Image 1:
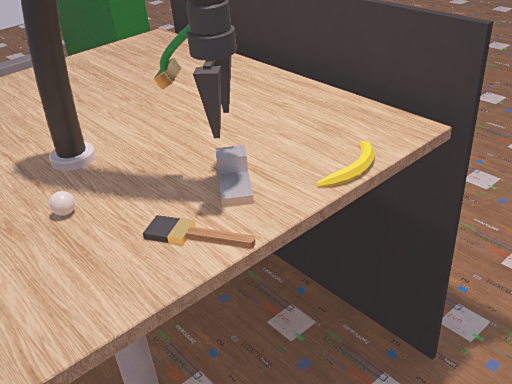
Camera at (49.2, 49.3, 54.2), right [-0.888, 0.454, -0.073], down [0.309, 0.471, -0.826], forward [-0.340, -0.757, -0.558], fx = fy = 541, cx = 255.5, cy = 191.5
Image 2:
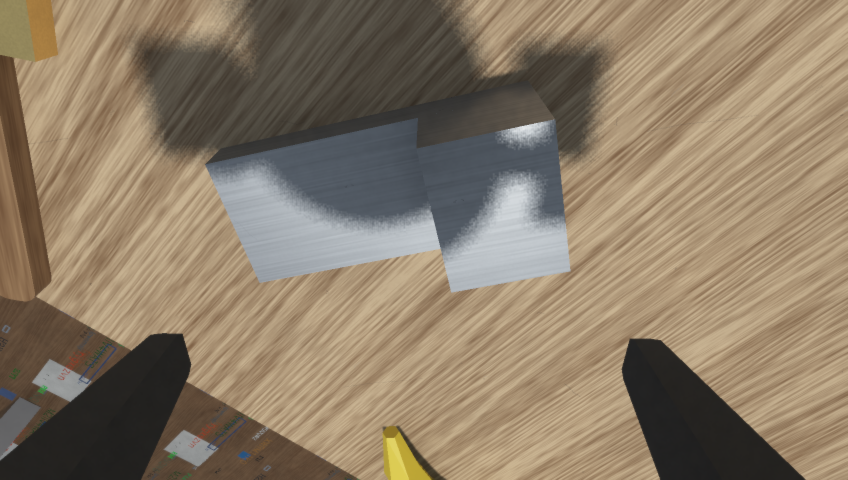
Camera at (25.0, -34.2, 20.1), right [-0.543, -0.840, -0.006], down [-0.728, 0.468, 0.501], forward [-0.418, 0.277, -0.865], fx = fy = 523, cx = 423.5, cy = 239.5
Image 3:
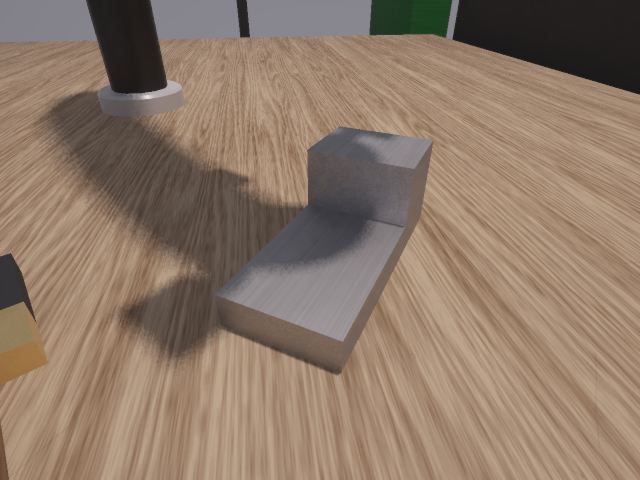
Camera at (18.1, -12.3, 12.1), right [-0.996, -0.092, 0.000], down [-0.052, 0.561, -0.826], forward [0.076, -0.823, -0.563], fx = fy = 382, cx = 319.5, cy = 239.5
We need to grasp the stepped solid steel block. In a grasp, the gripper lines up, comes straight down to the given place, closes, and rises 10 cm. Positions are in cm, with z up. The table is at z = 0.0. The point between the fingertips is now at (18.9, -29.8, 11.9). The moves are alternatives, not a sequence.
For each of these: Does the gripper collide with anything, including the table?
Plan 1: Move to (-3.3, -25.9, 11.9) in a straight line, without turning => No
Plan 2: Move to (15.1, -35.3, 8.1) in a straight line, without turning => No
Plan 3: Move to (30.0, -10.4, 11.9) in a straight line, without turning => No
